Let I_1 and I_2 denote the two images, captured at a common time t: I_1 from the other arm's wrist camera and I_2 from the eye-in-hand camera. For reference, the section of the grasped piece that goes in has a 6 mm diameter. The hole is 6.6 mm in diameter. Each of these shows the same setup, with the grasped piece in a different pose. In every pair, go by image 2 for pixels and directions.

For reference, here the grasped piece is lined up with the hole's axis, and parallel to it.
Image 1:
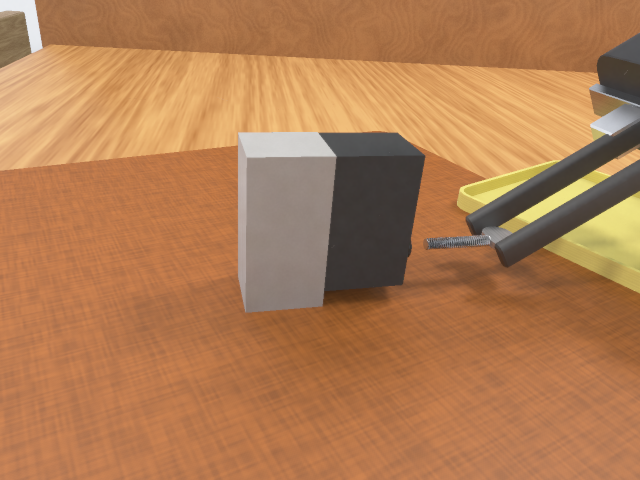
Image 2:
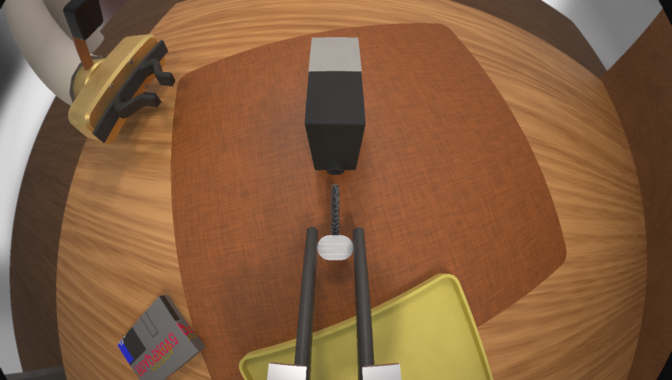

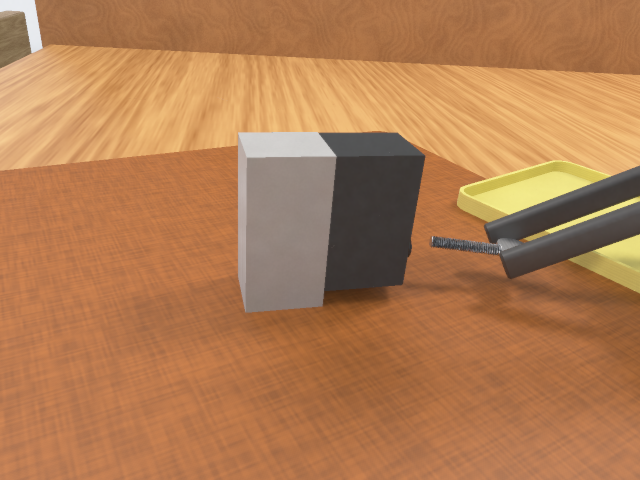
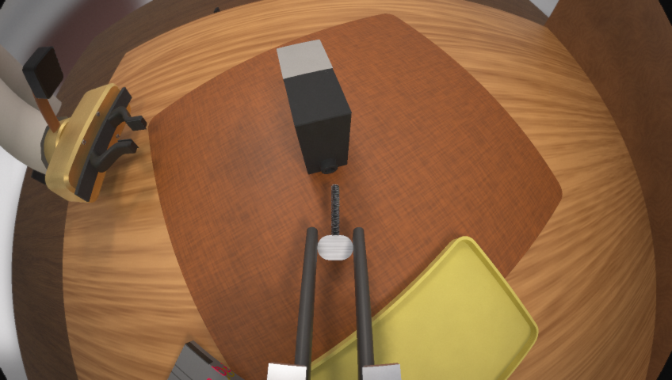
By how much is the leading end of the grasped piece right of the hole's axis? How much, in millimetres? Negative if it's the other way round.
0.6
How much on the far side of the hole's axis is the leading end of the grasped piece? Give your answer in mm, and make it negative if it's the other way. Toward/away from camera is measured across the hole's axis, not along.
-1.0
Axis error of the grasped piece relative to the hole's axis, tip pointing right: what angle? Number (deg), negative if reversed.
16
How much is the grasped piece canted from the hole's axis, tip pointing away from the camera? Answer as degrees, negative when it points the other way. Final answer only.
-2

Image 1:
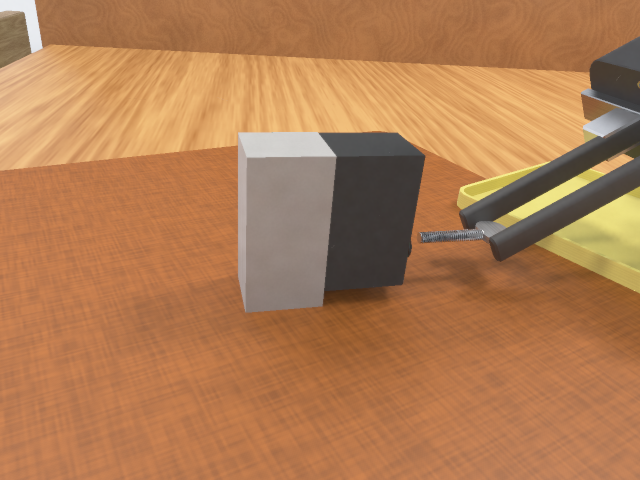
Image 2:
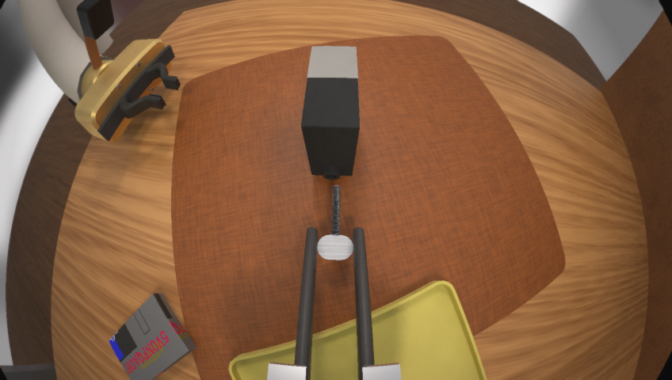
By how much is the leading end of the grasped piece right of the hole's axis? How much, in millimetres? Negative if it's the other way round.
4.0
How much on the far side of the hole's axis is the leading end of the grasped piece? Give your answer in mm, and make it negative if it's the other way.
-1.5
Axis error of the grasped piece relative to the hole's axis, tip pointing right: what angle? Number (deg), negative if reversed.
0
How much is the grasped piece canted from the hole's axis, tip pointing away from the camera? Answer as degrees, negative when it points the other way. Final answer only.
0
